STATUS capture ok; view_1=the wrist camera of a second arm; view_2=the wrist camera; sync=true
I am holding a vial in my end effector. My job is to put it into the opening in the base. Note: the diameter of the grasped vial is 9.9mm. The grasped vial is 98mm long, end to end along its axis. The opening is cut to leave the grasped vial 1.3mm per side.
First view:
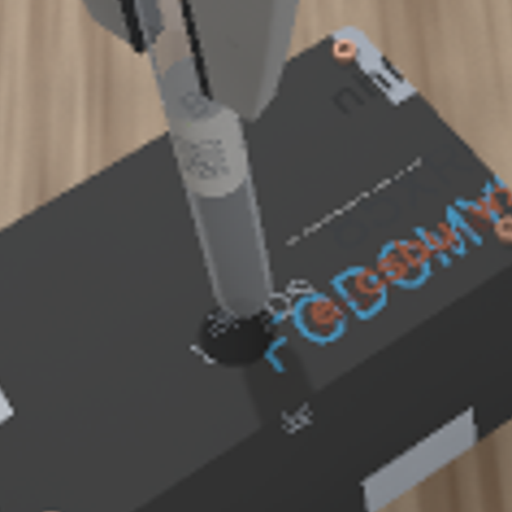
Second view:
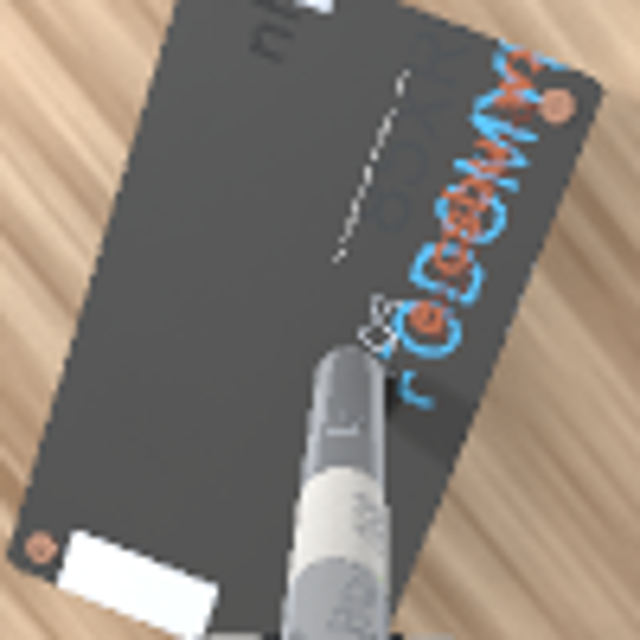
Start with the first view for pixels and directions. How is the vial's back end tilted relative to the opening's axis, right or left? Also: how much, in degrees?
0°

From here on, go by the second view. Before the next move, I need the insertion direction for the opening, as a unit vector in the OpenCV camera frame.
[0.15, -0.26, 0.95]

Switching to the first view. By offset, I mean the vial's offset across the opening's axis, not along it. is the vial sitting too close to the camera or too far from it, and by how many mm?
too far from the camera, 2.2 mm

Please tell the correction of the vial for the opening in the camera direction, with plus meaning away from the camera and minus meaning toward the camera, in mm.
-2.2 mm

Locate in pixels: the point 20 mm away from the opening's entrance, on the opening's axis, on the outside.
x=220, y=268

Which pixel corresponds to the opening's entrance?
x=237, y=332

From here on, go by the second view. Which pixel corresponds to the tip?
x=350, y=377

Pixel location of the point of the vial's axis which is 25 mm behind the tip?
x=347, y=436

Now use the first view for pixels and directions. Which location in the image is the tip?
x=244, y=291

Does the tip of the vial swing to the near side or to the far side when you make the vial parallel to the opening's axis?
Near side

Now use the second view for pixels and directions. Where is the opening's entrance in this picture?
x=358, y=390

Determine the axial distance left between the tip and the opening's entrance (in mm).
8.3

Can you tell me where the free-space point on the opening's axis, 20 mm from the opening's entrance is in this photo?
x=335, y=418

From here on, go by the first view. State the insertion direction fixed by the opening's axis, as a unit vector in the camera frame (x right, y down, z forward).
[0.11, 0.64, 0.76]

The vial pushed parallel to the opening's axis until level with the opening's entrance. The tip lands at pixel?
x=250, y=317

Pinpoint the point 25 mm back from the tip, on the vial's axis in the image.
x=230, y=232

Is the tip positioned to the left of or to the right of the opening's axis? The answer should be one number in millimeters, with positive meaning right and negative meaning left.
2.9

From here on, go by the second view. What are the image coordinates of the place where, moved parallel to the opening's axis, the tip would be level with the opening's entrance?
x=359, y=367

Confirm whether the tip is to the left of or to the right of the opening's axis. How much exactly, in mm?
0.2 mm right
